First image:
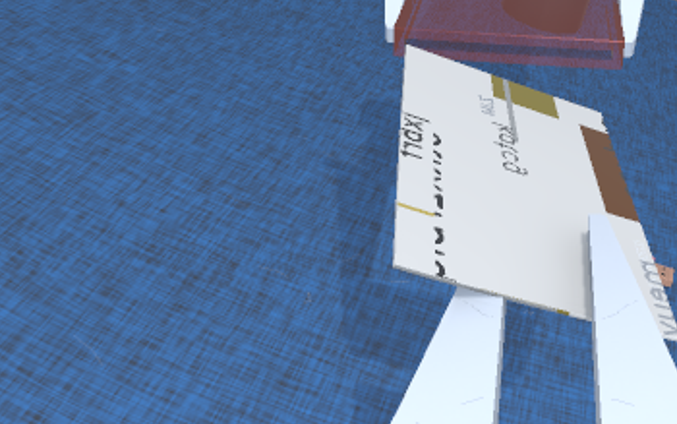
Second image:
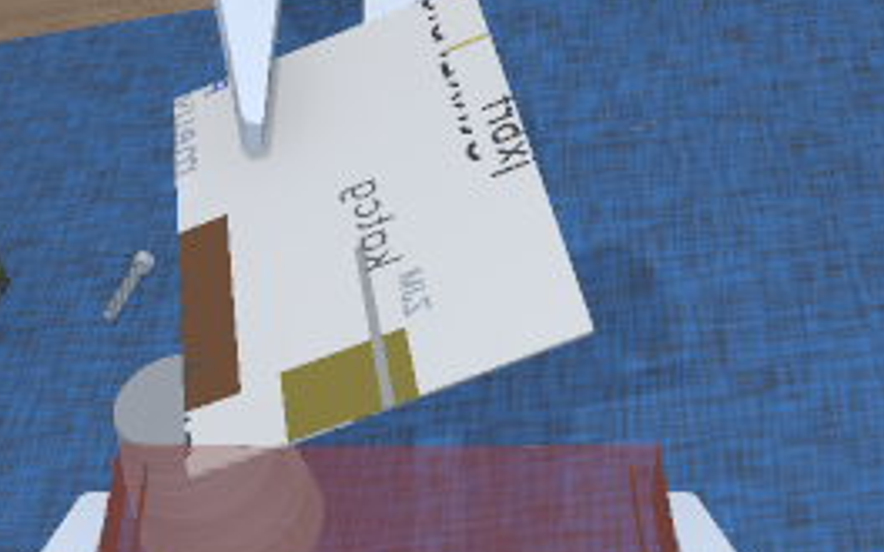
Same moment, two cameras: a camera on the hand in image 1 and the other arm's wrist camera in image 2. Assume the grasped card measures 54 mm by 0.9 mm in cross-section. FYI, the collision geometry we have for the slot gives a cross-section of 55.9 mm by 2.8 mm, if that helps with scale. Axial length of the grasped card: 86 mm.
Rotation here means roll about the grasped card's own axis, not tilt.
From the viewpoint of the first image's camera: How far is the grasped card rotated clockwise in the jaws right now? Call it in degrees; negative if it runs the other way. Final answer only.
+24
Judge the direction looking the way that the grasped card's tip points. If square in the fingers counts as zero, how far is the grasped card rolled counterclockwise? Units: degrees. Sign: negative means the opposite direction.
-24
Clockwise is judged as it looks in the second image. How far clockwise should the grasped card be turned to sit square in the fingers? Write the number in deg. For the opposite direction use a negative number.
+24
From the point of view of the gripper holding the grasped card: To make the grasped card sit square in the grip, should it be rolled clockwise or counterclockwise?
counterclockwise
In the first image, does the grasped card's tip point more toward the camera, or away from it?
away
